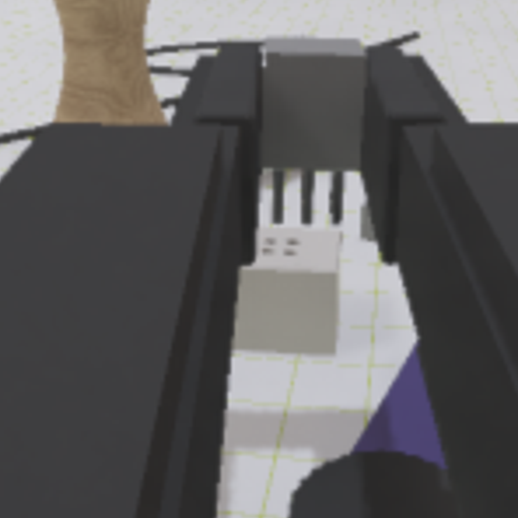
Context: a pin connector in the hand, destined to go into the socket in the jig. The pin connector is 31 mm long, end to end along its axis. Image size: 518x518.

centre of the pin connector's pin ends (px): [306, 217]
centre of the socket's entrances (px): [269, 245]
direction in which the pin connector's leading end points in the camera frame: [-0.03, 0.97, 0.26]
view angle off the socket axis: 63°
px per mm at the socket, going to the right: 4.4
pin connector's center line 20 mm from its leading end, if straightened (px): [307, 108]
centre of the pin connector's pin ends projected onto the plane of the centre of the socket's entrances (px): [304, 331]
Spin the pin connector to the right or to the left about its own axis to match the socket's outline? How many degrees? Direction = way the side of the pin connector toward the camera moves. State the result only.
6° left
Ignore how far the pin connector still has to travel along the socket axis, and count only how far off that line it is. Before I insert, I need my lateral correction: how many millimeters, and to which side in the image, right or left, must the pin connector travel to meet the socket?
7.2 mm, left
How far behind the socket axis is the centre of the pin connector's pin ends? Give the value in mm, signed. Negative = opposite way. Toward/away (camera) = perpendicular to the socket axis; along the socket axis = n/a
-35.9
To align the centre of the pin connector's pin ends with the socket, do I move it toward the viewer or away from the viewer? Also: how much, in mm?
35.9 mm away
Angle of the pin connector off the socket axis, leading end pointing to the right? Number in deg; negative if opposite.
-2
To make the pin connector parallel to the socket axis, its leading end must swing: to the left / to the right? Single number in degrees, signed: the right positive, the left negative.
2
